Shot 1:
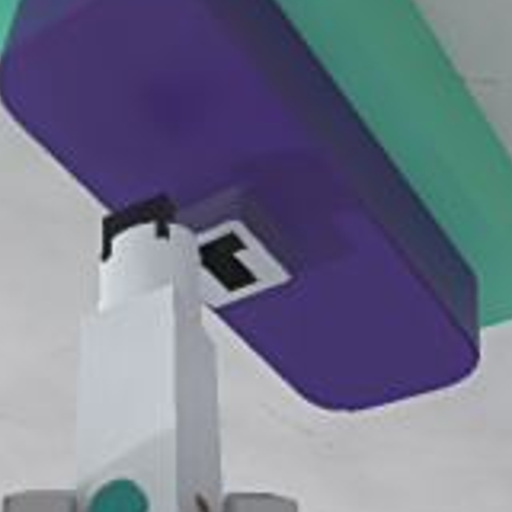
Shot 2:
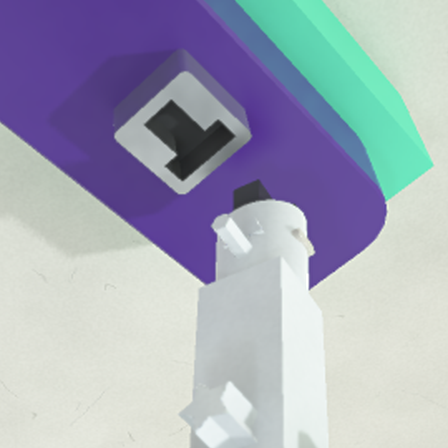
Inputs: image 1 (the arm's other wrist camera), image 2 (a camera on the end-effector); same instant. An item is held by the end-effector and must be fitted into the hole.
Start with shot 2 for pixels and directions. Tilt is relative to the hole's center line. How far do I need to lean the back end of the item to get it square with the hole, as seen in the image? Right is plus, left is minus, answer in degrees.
9°

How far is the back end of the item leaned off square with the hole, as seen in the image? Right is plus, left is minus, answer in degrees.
-9°

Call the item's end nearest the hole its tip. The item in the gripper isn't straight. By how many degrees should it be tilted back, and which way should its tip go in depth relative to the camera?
5°, tip away from the camera

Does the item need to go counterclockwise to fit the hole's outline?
Yes

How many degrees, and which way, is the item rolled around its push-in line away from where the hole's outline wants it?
11° clockwise.

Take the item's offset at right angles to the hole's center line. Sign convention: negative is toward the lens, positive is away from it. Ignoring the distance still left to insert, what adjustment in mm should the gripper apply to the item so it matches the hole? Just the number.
-11.2

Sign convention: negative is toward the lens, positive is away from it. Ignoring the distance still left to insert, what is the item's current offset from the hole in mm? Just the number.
11.2

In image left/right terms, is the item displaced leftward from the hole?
No

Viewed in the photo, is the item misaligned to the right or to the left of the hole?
Right
